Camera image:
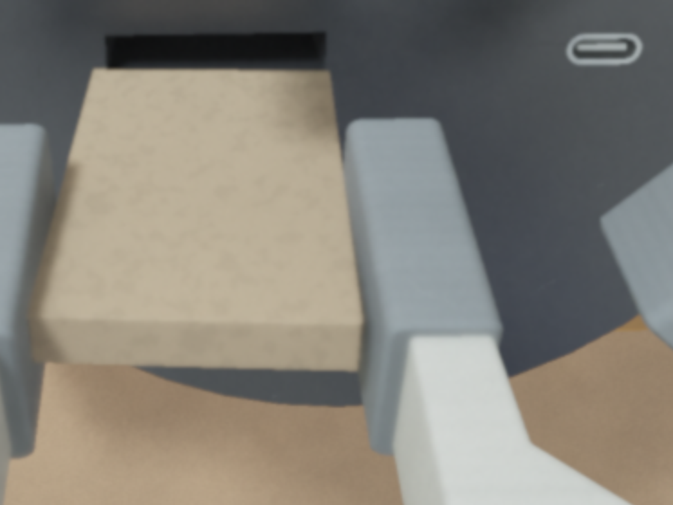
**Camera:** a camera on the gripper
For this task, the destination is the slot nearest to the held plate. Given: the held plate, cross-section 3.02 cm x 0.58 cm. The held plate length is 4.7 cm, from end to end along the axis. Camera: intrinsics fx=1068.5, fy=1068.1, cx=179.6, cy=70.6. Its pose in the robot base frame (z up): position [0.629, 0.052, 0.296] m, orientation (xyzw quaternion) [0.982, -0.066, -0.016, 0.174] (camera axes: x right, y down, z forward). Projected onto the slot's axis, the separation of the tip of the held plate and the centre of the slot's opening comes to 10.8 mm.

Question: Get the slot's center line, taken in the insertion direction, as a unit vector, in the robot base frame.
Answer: [0.00, 0.00, -1.00]
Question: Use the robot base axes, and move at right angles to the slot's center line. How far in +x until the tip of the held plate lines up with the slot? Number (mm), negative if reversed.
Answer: 1.0
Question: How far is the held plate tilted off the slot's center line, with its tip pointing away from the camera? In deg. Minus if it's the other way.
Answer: -8
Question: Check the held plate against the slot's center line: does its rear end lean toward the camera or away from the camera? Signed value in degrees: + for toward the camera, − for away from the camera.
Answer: -8
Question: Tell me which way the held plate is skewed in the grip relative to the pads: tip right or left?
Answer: Right
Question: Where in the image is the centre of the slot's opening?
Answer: (215, 54)
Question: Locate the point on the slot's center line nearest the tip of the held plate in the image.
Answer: (217, 82)
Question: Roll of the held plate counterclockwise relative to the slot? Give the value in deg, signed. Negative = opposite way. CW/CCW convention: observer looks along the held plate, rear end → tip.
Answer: 0
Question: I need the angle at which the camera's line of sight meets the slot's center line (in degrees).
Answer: 19°
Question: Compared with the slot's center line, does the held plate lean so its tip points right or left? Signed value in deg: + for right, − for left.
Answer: 3
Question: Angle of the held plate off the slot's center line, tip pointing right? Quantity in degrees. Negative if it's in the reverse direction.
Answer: 3
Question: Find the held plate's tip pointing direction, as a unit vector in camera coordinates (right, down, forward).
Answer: [0.06, -0.48, 0.88]
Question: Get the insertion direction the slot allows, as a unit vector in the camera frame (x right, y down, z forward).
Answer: [0.01, -0.34, 0.94]
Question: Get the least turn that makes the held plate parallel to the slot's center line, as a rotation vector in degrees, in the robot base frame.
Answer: [-8, 4, 0]
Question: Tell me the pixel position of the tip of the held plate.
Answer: (210, 89)
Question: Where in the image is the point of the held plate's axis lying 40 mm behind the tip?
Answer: (196, 292)
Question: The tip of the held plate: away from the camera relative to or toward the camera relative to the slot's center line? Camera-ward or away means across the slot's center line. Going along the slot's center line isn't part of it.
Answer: Away
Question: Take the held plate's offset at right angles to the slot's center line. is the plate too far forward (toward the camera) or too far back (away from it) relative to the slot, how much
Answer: too far back, 0.9 mm
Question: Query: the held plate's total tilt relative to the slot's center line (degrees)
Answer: 9°
